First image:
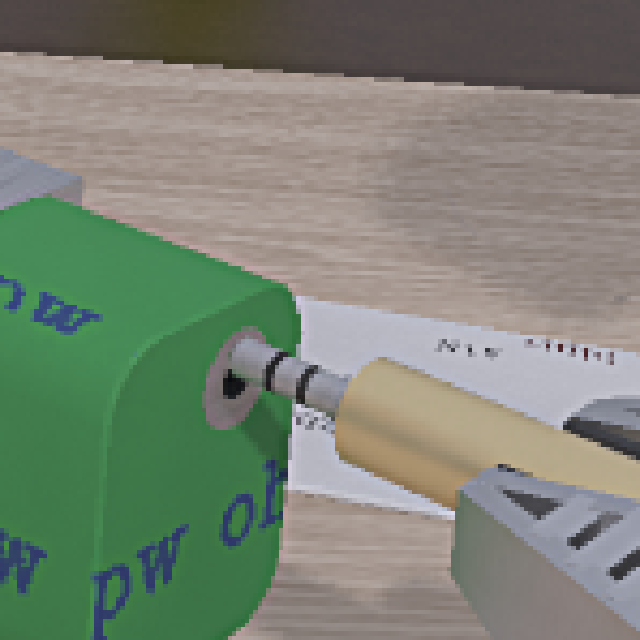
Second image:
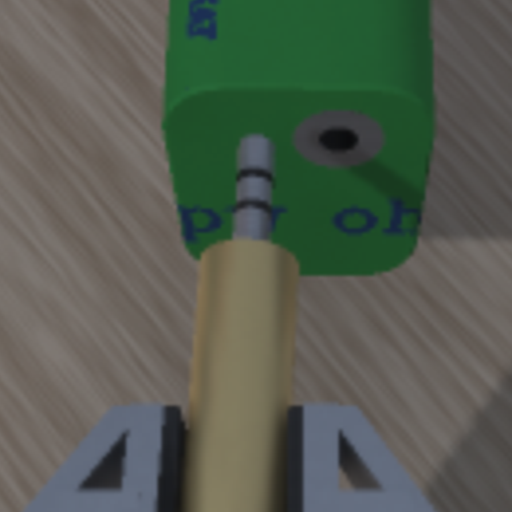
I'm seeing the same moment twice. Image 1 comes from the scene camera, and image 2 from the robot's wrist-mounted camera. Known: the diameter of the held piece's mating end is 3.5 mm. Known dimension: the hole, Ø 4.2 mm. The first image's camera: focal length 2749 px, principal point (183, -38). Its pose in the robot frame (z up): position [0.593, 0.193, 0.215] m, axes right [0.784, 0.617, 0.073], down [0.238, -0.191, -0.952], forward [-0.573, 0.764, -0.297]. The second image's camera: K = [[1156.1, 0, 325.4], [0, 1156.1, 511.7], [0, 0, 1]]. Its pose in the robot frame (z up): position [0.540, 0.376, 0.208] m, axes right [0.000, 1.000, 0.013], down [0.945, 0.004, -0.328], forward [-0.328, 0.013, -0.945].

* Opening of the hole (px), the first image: (236, 378)
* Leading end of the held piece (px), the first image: (238, 355)
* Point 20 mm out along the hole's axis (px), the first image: (420, 453)
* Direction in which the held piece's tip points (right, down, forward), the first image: [-0.76, -0.25, 0.60]
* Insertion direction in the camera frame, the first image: [-0.78, -0.24, 0.57]
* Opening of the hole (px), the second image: (338, 139)
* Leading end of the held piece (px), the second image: (257, 142)
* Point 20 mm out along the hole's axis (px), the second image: (339, 306)
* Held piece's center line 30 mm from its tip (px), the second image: (239, 421)
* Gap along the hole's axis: 6 mm
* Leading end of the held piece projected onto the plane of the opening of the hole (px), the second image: (258, 94)
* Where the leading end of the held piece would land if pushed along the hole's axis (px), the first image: (186, 334)
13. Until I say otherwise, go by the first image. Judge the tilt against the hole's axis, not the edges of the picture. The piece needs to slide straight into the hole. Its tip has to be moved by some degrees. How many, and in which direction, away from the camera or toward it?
1.7 degrees, toward the camera.
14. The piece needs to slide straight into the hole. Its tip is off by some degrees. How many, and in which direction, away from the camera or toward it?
1.7 degrees, away from the camera.
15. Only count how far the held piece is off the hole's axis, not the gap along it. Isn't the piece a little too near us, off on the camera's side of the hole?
Yes
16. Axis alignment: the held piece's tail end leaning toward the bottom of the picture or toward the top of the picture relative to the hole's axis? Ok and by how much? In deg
Down, 1.0 degrees
